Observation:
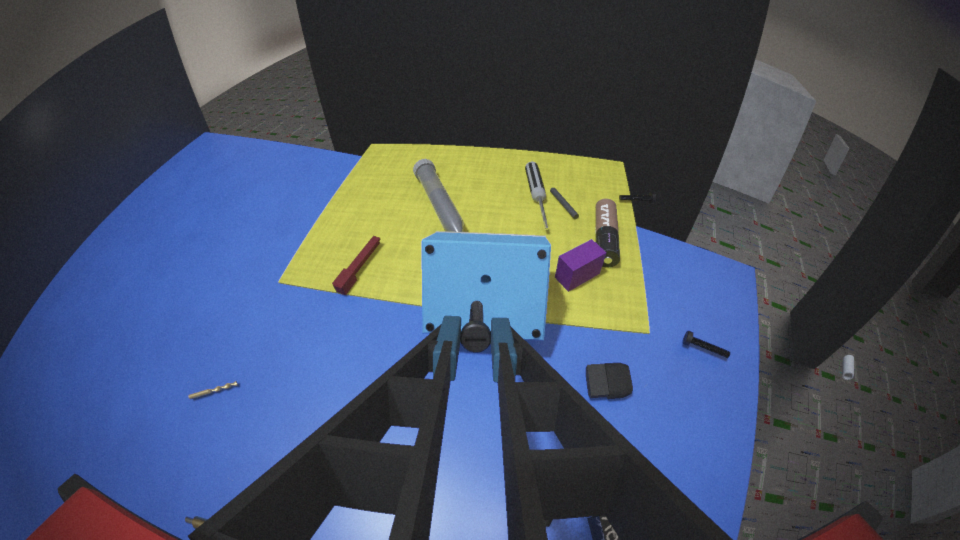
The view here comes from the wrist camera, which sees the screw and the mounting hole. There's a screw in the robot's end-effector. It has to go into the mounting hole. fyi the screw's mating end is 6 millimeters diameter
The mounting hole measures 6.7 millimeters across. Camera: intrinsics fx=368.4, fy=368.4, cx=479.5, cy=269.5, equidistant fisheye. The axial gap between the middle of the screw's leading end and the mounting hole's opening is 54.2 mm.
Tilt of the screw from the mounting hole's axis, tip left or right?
Left
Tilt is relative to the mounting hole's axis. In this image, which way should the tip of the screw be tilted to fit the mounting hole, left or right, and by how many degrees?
Right, 5 degrees
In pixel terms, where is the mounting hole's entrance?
(485, 279)
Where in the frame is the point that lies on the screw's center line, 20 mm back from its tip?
(476, 320)
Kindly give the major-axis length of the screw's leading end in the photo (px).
12 px
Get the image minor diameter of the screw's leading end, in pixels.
12 px
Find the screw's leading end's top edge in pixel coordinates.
(476, 300)
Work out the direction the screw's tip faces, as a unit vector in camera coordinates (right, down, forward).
[0.00, -0.20, 0.98]
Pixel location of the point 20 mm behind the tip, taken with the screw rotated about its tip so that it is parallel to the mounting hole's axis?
(471, 320)
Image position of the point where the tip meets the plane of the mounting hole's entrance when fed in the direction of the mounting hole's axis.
(485, 279)
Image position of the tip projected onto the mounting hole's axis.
(476, 306)
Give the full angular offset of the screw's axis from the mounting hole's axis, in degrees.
5°
